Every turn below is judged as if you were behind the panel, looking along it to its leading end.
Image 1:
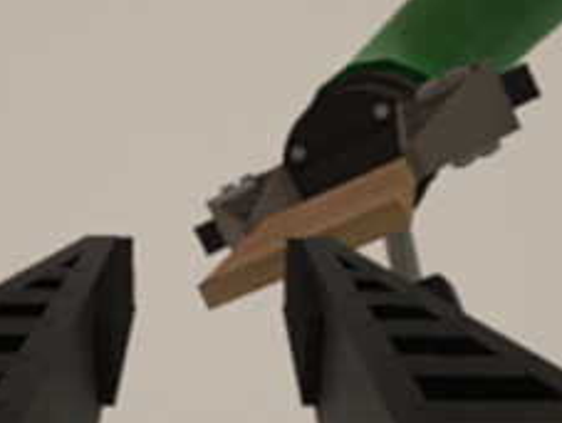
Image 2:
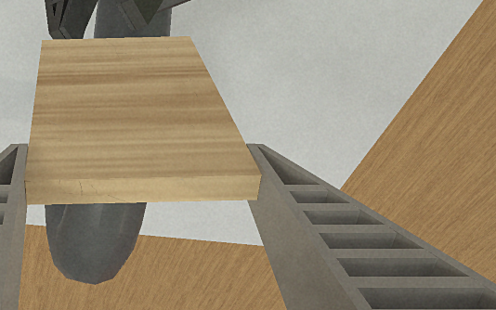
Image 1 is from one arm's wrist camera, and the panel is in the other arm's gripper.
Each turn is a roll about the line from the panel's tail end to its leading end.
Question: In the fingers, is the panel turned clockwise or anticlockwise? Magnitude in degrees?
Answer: anticlockwise, 2°
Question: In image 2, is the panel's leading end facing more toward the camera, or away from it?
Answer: away
